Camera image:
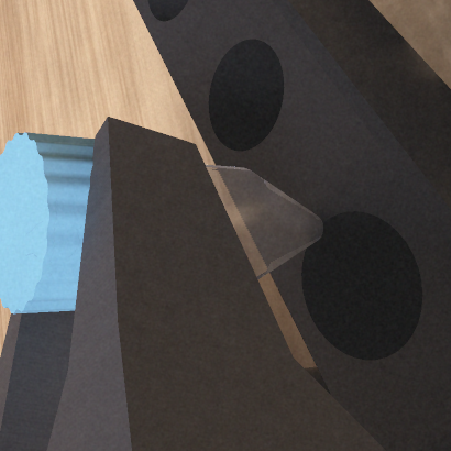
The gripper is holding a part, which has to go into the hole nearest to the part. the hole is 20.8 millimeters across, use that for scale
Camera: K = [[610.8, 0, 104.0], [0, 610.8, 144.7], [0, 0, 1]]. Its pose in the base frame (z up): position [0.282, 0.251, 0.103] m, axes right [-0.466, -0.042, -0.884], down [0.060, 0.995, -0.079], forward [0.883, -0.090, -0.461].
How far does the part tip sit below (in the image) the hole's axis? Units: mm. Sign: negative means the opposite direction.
-8
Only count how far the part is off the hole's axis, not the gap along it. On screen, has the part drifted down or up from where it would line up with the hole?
Up
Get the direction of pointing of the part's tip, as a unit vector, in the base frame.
[0.00, 0.00, -1.00]
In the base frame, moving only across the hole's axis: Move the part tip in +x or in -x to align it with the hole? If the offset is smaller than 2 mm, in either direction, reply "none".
-x
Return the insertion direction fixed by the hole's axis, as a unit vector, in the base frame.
[0.00, 0.00, -1.00]
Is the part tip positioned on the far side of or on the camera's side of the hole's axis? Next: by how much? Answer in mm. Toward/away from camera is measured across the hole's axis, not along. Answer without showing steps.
far side, 7 mm
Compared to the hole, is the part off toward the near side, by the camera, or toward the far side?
Toward the far side, 7 mm.
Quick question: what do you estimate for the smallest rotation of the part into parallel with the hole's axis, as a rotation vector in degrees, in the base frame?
[0, 0, 0]
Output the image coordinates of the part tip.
(312, 227)
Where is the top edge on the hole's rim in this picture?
(350, 211)
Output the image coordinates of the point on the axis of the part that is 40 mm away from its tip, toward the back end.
(82, 222)
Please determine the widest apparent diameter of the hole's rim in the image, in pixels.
151 px
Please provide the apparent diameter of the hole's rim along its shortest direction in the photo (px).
118 px
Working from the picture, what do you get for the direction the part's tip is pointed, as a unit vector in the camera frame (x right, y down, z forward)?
[0.88, 0.08, 0.46]
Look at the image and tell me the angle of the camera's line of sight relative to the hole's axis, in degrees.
40°
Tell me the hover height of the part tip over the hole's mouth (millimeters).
0 mm
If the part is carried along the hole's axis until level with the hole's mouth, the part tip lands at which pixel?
(313, 227)
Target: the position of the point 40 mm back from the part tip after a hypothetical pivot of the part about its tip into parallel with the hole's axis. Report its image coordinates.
(82, 222)
